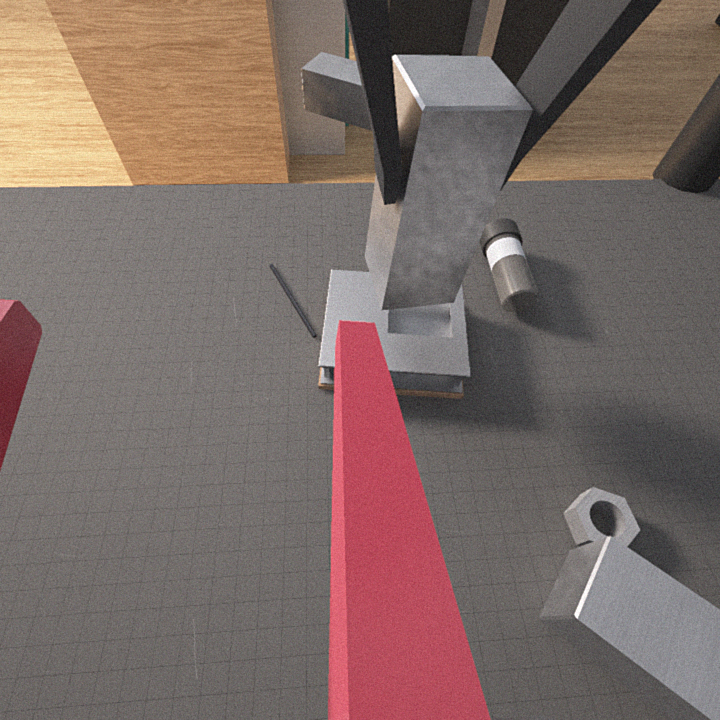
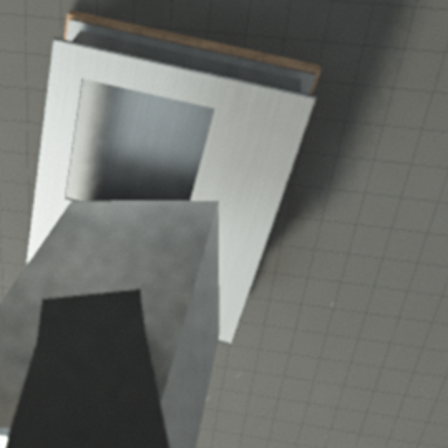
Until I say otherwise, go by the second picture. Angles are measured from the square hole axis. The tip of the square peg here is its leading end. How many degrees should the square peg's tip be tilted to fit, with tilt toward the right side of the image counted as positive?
-3°
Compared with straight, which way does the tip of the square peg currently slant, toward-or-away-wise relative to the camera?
Away from the camera
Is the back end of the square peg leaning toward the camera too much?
Yes
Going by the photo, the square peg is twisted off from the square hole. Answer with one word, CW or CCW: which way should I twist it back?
CW
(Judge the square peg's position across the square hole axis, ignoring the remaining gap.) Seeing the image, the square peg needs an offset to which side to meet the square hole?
The left
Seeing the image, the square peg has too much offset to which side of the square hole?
The right
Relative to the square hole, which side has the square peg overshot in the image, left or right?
Right
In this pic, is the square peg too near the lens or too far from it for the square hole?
Too far
